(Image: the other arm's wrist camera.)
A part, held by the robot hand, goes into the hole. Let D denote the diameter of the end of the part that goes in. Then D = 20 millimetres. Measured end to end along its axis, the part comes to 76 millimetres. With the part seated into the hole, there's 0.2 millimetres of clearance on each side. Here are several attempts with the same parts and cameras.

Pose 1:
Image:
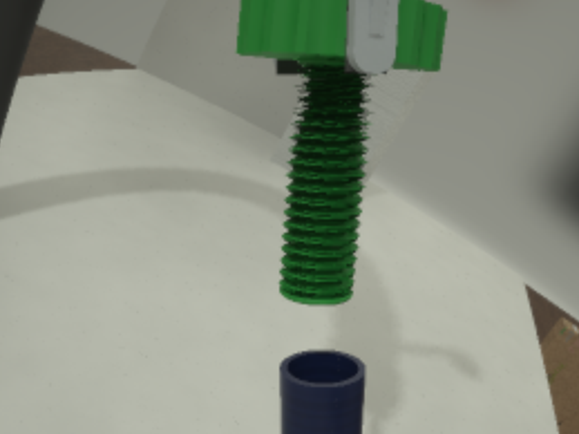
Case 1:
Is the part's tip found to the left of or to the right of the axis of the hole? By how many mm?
left, 2.4 mm
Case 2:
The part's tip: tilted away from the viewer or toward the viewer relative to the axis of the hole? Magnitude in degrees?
0°

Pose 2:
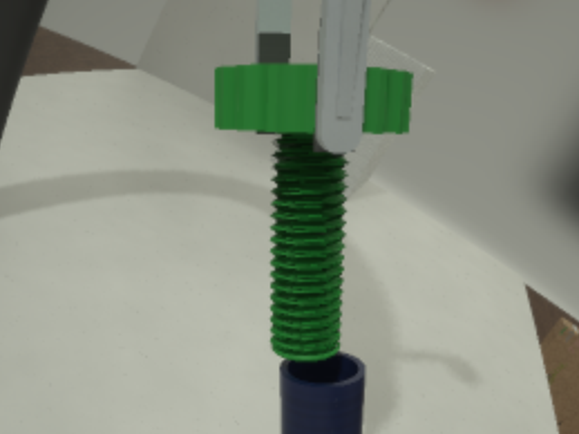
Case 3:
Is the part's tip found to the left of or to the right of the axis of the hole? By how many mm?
left, 5.0 mm
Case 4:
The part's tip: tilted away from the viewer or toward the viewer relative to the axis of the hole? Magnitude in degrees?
toward, 1°
